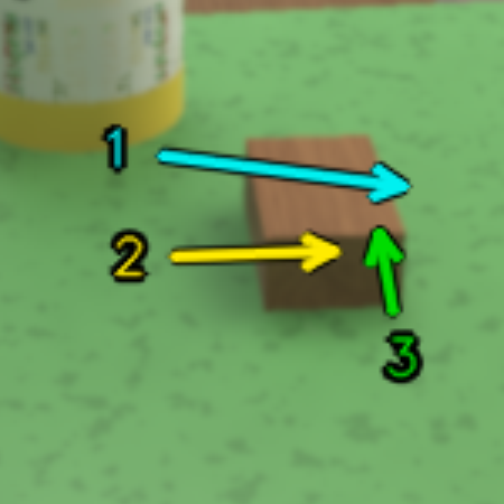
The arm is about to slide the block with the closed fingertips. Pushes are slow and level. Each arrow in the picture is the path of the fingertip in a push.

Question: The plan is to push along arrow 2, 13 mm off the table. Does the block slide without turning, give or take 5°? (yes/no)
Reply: no
